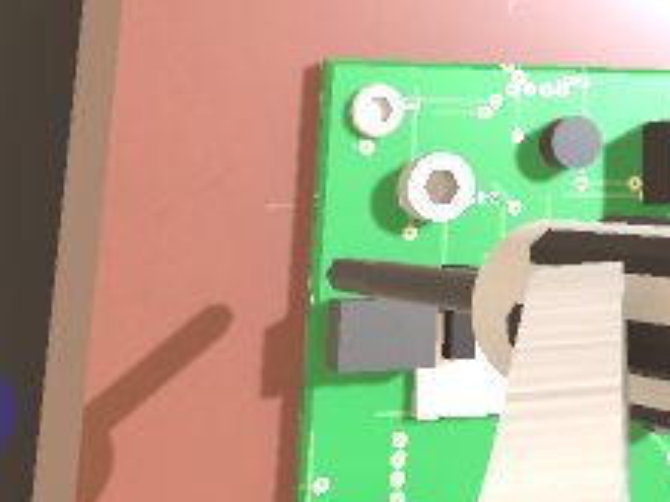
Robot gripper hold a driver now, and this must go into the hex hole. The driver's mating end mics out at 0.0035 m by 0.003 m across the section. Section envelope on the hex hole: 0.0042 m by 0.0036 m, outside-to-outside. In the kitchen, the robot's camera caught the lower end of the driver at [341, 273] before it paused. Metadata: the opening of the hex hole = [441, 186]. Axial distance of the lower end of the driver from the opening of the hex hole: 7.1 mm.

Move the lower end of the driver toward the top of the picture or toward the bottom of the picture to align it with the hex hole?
Up
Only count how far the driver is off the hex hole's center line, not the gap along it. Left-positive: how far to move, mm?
-12 mm
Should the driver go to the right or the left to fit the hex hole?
It should go to the right.
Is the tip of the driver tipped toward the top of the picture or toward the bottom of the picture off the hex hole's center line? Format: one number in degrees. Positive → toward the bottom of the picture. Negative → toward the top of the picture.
-1
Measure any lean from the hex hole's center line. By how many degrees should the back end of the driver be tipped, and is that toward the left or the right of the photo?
11°, toward the left.
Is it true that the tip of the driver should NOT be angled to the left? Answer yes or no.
yes
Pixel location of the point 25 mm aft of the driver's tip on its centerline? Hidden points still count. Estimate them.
[453, 289]
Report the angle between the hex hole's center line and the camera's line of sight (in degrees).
15
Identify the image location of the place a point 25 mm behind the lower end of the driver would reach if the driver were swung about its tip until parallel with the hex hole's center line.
[402, 284]
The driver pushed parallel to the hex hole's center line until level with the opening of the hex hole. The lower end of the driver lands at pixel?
[326, 271]
